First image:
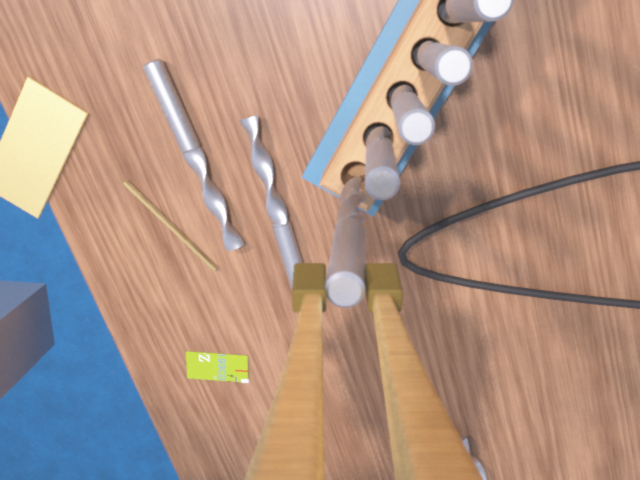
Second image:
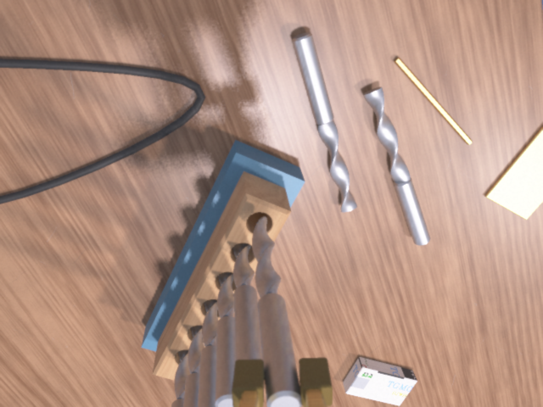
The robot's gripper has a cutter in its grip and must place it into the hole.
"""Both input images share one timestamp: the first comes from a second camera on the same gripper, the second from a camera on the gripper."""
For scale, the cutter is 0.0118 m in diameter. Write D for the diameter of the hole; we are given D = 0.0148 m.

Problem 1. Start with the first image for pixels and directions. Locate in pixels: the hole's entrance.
x=355, y=176

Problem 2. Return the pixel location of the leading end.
x=354, y=187

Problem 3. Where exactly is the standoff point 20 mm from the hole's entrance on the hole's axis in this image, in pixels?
x=354, y=186

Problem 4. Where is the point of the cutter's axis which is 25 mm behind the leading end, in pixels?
x=352, y=202

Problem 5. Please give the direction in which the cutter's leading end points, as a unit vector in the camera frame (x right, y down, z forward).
[0.09, -0.34, 0.94]

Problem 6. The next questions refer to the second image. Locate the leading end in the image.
x=261, y=225

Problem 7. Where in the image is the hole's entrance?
x=259, y=224

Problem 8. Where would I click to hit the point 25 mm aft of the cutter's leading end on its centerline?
x=264, y=251

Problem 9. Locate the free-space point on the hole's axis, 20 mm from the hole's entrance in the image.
x=261, y=243

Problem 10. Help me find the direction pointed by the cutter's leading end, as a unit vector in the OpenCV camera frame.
[-0.08, -0.46, 0.88]

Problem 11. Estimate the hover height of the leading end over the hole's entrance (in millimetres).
8

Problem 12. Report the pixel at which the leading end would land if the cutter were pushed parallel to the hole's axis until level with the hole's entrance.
x=260, y=218

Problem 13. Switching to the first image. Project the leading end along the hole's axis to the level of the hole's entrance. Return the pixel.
x=354, y=183

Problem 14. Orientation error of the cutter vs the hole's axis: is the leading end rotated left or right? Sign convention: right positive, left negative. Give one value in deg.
0.0

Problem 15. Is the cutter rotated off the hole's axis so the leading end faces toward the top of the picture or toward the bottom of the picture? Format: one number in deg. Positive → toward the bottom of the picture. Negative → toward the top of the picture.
0.0

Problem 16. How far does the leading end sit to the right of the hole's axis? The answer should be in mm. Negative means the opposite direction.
-1

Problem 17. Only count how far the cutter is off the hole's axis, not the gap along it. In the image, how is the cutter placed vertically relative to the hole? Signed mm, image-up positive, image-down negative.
-4 mm

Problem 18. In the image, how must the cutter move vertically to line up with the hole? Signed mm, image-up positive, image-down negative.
+4 mm

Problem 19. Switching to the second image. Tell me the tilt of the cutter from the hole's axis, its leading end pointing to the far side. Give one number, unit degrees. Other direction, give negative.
0.0

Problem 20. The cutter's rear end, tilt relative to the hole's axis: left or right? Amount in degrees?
0.0 degrees

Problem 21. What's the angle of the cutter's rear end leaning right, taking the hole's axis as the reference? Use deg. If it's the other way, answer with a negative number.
0.0
